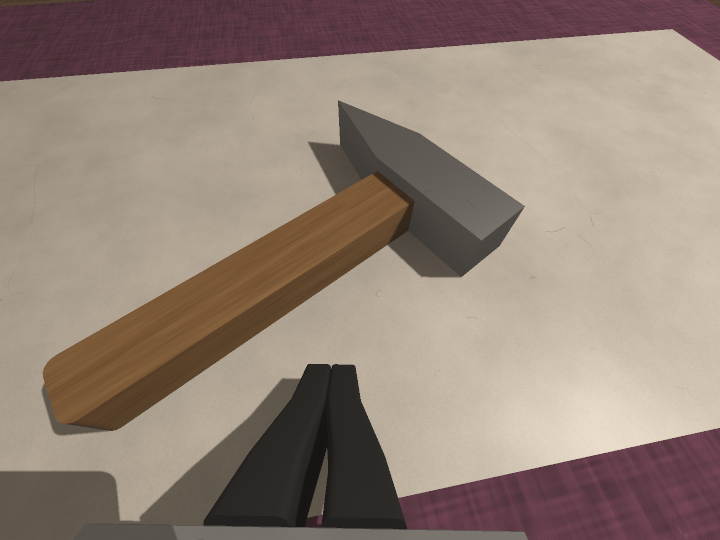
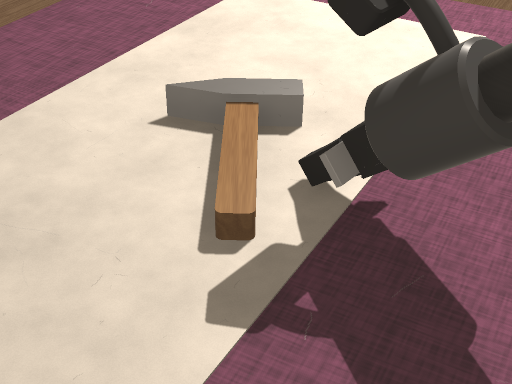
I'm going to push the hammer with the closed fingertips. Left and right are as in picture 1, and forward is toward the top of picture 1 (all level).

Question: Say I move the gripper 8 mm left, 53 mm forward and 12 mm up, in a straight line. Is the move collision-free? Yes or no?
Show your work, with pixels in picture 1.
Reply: Path of the gripper's tip: (331, 390) to (316, 254)
Height above the table: 10 mm to 22 mm
After 40 mm, a finger hits the hammer at (297, 276).
Answer: No
